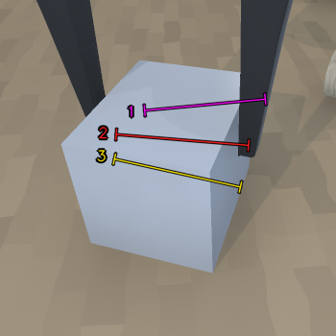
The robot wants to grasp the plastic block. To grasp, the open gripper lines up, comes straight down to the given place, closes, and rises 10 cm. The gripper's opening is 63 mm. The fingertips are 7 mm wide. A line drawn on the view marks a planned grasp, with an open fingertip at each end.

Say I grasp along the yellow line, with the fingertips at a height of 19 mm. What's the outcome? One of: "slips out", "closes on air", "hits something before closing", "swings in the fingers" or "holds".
holds
